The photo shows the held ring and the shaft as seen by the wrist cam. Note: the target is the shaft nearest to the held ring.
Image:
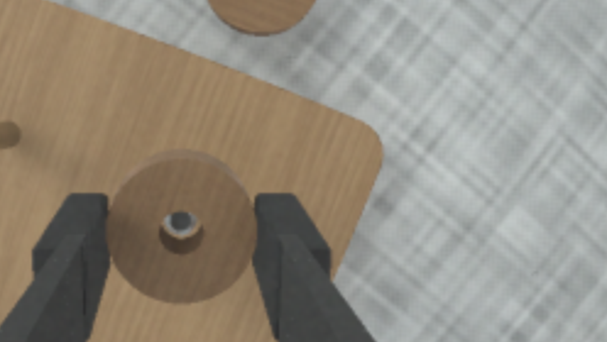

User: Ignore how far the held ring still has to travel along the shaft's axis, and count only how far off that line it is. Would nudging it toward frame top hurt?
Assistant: Yes
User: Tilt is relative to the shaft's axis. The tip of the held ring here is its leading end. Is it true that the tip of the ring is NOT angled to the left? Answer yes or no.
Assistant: no
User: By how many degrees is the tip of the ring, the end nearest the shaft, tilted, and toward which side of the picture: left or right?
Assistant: 5° to the left
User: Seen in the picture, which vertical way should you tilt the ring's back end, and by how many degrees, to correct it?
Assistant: Up, 6°
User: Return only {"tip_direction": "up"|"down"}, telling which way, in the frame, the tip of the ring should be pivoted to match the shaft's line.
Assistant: {"tip_direction": "down"}
